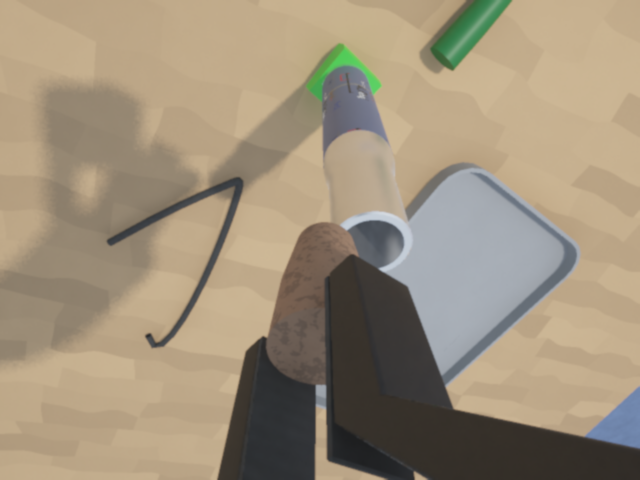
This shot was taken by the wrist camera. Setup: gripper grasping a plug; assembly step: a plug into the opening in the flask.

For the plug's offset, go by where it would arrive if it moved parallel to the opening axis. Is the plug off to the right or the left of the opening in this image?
The left
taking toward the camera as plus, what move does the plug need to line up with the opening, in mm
-10.9 mm
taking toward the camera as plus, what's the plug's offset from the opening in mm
+10.9 mm
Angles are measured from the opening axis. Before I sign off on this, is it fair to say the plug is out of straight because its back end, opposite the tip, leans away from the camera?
No
